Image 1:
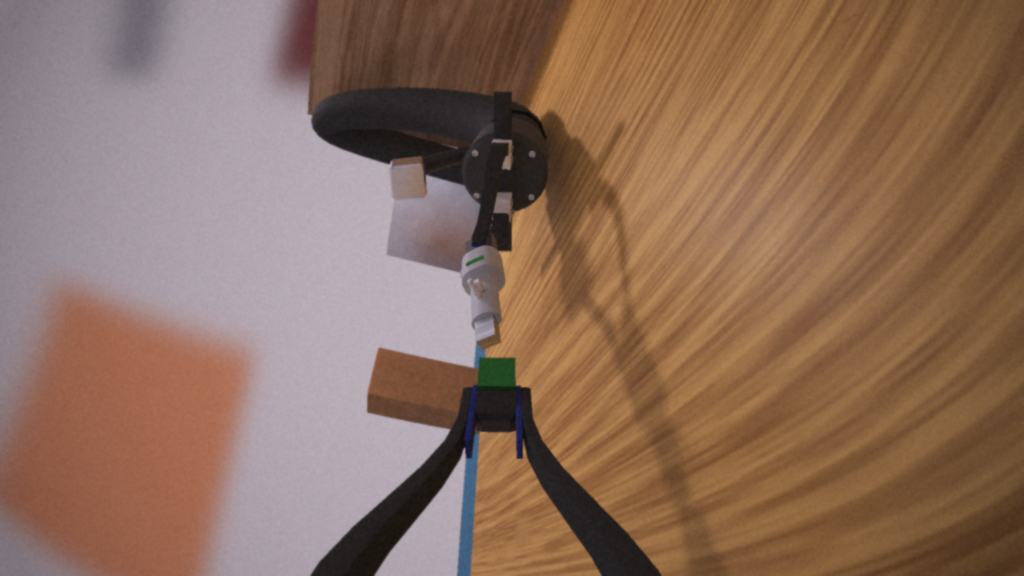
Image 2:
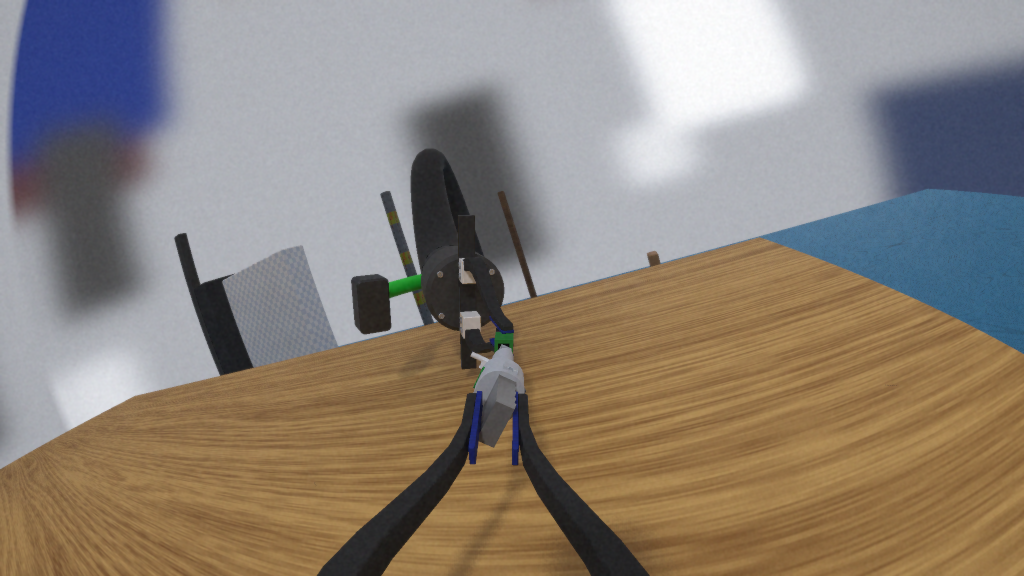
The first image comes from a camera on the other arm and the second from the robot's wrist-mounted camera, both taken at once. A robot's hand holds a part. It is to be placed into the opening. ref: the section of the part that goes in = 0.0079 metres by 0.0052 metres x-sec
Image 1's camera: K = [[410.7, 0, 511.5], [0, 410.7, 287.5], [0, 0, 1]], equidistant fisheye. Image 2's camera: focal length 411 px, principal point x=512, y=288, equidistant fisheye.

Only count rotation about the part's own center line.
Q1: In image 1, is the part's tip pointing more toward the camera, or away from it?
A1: Toward
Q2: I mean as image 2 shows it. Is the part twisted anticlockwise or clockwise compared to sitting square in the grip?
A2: Clockwise
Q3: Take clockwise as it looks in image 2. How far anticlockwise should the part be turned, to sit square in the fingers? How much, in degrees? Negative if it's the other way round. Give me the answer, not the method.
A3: 25
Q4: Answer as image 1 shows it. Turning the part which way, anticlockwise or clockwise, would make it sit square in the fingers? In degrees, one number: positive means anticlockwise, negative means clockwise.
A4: -25
